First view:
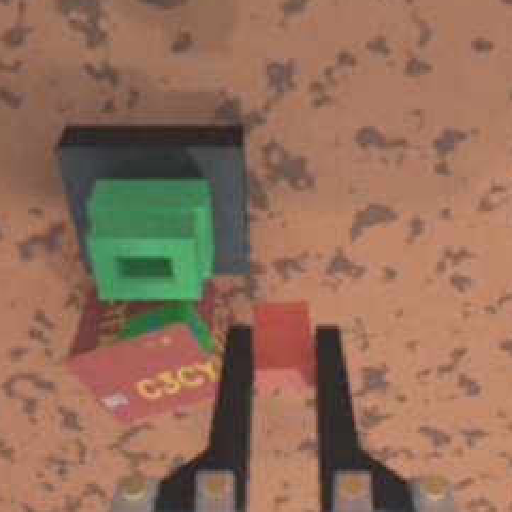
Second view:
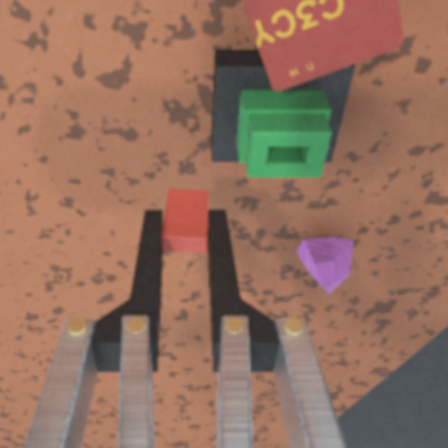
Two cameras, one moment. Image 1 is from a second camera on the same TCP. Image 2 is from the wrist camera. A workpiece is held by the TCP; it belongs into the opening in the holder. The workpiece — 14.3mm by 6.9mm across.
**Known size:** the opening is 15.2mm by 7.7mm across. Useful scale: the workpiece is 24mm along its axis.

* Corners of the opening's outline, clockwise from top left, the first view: x=115, y=259, x=170, y=259, x=173, y=280, x=120, y=280
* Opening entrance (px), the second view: x=288, y=156
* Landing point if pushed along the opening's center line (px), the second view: x=187, y=161
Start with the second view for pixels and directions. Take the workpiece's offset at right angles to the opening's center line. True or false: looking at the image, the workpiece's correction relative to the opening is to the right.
True
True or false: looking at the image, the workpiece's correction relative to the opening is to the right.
True
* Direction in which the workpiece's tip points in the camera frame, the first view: [-0.05, -0.67, 0.74]
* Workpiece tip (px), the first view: x=279, y=311
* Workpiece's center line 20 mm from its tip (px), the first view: x=284, y=367
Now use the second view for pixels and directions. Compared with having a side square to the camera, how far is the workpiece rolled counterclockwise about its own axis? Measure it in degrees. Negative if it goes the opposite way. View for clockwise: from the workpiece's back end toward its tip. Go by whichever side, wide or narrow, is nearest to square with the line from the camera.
+3
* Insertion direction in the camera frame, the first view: [0.00, -0.67, 0.74]
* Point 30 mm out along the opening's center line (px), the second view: x=301, y=209
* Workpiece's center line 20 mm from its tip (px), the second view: x=185, y=236
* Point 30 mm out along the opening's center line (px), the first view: x=126, y=344
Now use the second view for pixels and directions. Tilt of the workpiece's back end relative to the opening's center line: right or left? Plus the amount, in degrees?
Left, 3°
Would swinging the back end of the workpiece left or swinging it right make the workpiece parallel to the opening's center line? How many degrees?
Right, 3°
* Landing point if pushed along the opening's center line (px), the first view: x=280, y=263
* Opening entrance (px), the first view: x=144, y=270
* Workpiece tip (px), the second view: x=188, y=196
